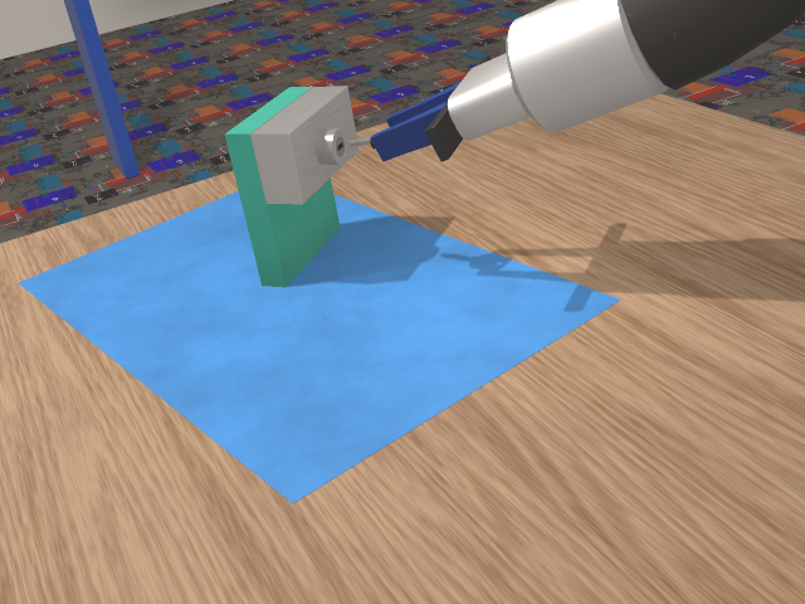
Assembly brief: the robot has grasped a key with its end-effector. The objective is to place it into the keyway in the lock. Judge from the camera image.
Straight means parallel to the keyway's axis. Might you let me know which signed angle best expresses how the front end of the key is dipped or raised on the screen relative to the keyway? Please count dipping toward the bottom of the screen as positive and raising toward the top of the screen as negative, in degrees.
+5°
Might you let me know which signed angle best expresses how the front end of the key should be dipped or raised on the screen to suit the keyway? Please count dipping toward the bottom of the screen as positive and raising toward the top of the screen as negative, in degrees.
-5°
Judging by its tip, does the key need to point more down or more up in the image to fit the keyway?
up
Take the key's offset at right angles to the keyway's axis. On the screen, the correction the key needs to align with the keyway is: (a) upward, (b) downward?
(b) downward
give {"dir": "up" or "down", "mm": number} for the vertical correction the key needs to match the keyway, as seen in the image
{"dir": "down", "mm": 2.5}
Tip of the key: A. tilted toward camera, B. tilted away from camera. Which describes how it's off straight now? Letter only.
B
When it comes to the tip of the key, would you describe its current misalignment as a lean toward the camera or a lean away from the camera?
Away
